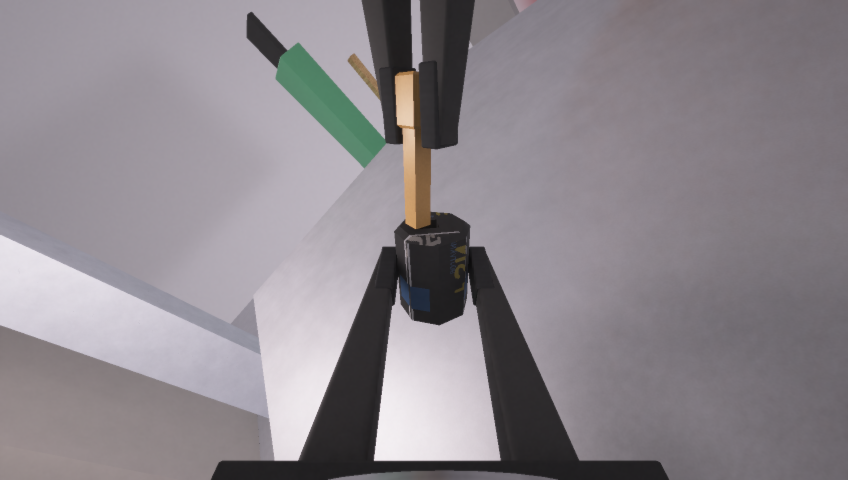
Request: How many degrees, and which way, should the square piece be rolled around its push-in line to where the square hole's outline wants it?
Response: 32° clockwise.
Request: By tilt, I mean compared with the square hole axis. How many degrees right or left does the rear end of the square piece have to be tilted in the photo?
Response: 2° left.
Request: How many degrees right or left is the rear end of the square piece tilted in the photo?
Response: 2° right.
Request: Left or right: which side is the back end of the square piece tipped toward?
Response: Right
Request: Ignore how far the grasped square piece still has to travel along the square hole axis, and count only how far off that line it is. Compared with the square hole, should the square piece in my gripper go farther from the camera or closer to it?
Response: It should go farther from the camera.
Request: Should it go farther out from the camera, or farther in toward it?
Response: Farther out from the camera, 3.6 mm.
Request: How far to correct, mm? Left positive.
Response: -4.4 mm
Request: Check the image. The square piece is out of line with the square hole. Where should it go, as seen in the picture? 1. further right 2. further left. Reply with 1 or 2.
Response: 1
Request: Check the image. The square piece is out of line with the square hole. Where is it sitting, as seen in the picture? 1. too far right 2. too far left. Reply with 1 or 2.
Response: 2
